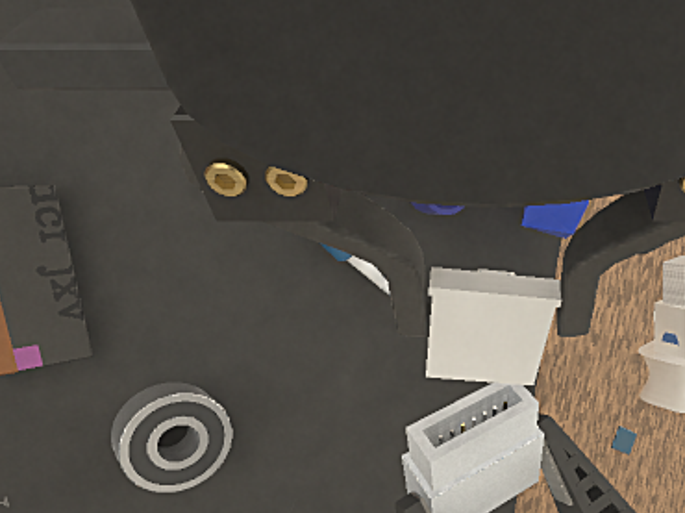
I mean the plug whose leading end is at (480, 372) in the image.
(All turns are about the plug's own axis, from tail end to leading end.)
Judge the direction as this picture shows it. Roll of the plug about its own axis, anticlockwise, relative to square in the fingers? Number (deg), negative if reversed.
0
